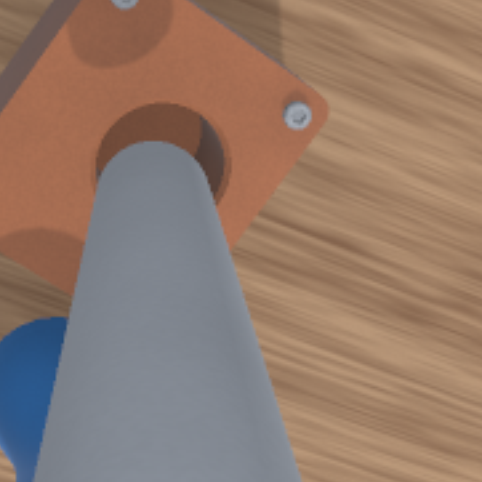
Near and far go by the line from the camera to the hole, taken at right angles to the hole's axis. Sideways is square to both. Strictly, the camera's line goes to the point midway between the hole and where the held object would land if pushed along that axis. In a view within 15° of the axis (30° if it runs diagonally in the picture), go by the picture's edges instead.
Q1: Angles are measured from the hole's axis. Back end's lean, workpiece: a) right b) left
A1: b
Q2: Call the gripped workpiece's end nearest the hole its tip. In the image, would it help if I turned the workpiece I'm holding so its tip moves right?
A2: No
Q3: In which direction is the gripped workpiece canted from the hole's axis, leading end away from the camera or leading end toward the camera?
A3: Away
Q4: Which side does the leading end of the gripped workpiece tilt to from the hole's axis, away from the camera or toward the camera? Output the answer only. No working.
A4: Away
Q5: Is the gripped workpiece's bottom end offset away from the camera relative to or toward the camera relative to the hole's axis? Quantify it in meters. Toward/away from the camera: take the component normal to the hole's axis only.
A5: Toward, 0.002 m
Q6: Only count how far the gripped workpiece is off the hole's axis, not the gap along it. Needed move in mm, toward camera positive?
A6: -2 mm
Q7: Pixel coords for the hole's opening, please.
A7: (161, 167)
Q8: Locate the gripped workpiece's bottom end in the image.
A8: (153, 197)
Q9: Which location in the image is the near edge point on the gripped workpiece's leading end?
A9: (130, 145)
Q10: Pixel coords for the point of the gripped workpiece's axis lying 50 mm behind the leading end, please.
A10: (157, 289)
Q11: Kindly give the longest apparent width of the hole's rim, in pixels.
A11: 131 px
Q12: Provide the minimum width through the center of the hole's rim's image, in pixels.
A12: 123 px
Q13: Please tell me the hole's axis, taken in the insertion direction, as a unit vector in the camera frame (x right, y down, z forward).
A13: [-0.12, -0.18, 0.98]
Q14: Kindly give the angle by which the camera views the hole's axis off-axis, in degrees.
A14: 20°
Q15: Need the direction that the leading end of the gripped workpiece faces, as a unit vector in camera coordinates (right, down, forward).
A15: [0.01, -0.05, 1.00]
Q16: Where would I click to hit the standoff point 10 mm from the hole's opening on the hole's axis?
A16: (170, 186)
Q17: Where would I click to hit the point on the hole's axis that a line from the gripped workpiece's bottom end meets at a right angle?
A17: (177, 201)
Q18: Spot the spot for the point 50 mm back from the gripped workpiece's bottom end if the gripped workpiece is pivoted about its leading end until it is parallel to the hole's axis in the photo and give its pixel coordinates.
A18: (215, 342)
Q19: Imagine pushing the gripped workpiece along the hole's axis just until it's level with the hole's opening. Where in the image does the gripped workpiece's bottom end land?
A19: (139, 164)
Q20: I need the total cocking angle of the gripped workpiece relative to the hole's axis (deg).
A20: 11°
